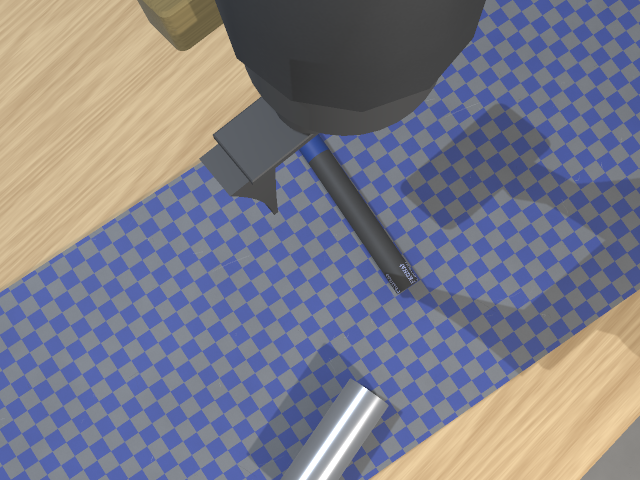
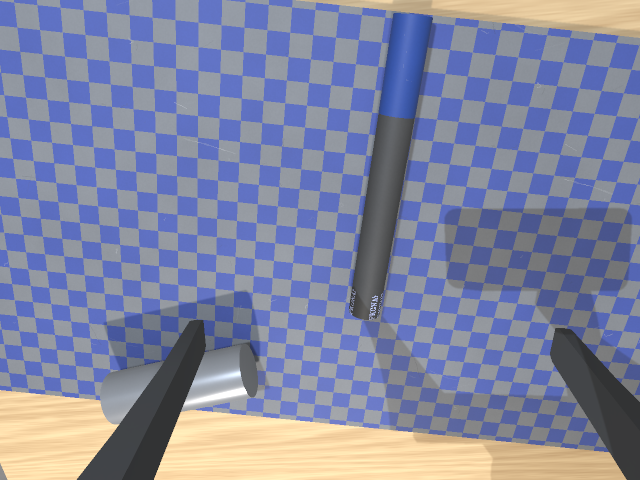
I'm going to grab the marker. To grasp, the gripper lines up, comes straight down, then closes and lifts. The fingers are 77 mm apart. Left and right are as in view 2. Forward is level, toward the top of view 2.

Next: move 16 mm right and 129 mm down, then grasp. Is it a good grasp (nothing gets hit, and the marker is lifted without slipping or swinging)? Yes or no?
Yes
